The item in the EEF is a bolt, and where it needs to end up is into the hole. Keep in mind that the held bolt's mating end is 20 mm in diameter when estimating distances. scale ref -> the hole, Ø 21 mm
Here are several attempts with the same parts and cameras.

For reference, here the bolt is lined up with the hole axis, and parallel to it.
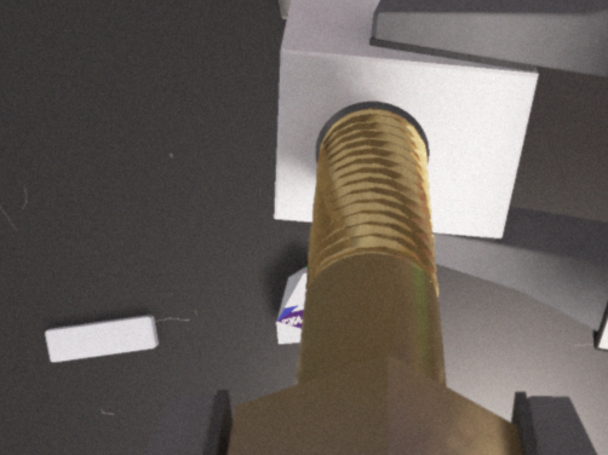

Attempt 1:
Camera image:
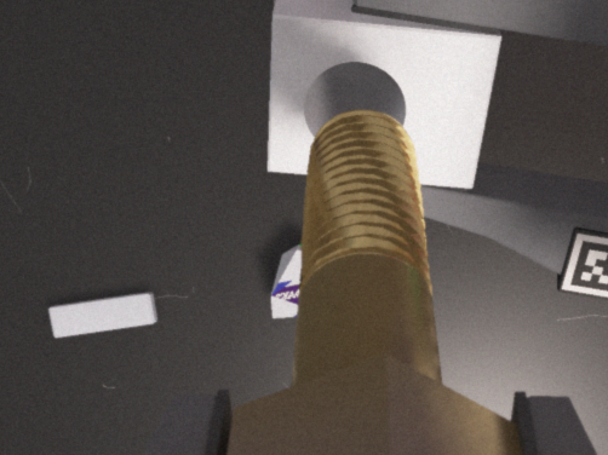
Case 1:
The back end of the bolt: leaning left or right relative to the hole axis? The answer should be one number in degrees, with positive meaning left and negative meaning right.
-0.8

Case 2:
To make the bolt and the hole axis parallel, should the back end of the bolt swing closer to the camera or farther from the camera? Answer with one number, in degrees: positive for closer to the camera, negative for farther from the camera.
-0.1
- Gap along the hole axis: 24 mm

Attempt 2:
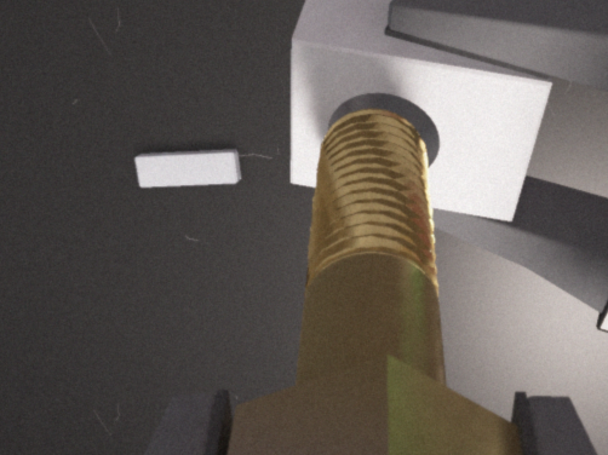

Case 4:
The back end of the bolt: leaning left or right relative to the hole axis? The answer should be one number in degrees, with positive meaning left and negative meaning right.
-6.3

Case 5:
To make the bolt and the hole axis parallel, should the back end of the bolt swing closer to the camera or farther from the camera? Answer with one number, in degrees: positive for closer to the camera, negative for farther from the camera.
-15.9
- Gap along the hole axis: 4 mm

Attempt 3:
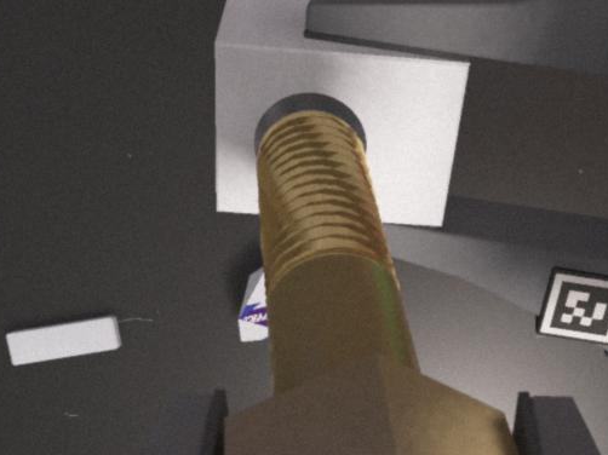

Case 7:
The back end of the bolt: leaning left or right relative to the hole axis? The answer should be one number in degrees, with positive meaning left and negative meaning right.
-5.6

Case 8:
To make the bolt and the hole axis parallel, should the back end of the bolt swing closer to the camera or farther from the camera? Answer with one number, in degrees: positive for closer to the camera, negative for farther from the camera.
-0.5
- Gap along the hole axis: 4 mm

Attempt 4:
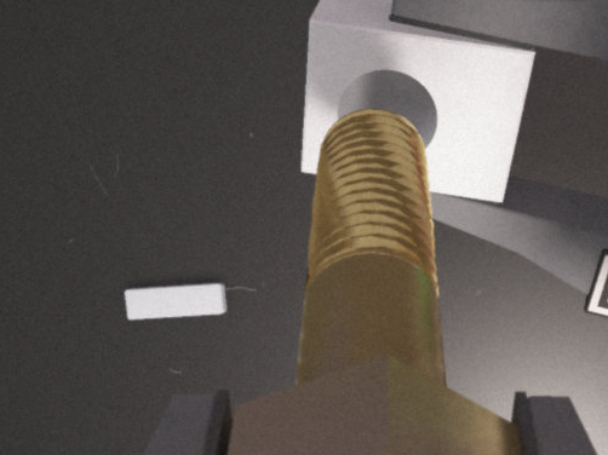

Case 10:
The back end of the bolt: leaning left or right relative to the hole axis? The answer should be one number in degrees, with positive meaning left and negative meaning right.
-7.2
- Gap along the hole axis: 25 mm
